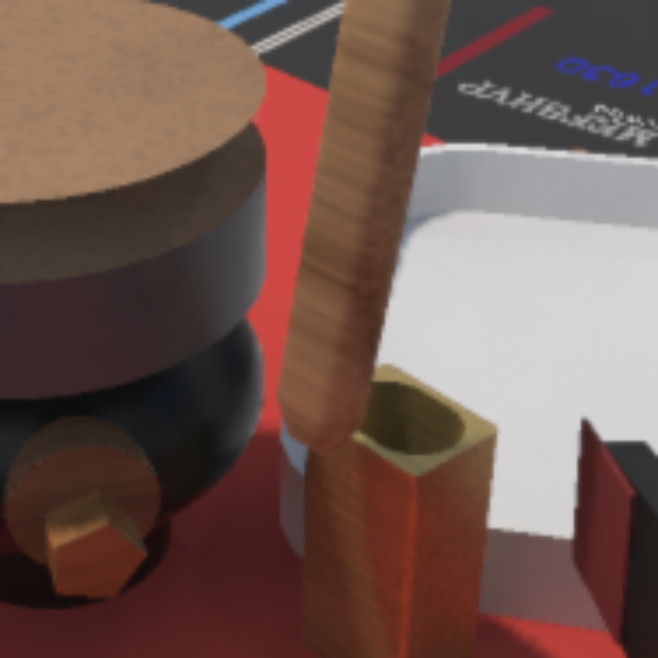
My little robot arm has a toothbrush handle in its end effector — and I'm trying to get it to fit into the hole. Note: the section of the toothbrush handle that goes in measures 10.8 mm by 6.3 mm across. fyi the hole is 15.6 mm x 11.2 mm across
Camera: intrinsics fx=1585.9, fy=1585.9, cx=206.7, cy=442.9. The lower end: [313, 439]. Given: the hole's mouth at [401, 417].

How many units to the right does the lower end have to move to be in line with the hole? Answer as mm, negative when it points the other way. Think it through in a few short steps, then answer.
Lower end at [313, 439], hole at [401, 417]
Gap along the axis ≈ 3.3 mm
Pushed straight in, it lands at [313, 464]
Its miss has a component of 85.9 px to the left
Scale that way ≈ 8.97 px/mm
Offset = 85.9 / 8.97 = 9.6 mm
=> 9.6

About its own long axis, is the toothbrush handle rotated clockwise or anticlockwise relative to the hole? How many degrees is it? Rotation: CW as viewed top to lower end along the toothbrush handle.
anticlockwise, 3°

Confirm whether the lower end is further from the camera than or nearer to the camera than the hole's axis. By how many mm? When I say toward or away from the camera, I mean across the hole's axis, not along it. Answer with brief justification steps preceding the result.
Lower end at [313, 439], hole at [401, 417]
Gap along the axis ≈ 3.3 mm
Pushed straight in, it lands at [313, 464]
Its miss has a component of 50.8 px nearer to the camera
Scale that way ≈ 5.29 px/mm
Offset = 50.8 / 5.29 = 9.6 mm
=> nearer, 9.6 mm

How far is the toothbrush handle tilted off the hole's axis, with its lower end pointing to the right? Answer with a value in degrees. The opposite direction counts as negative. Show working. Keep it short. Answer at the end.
Lower end at [313, 439]
30 mm back along its center line: [363, 178]
If it were straight, that would be at [319, 191]
The difference has a component of 42.8 px to the right
At about 10.2 px/mm, that's 42.8 / 10.2 = 4.2 mm
Its top leans asin(4.2 / 30) = 8° that way, so its lower end points to the left
=> -8

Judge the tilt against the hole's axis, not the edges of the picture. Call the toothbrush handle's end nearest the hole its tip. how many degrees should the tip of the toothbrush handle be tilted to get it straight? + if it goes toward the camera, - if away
-8°

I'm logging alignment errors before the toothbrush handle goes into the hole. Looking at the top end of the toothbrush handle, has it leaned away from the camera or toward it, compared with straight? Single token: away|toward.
away
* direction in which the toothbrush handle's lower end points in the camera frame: [-0.13, 0.86, 0.49]
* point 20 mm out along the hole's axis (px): [410, 264]
